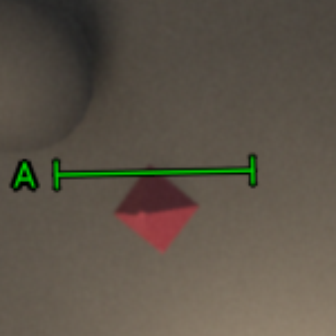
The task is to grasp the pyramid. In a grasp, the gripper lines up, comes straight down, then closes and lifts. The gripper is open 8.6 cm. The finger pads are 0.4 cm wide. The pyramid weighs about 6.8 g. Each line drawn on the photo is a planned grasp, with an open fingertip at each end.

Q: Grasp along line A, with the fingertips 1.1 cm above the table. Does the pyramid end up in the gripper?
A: No
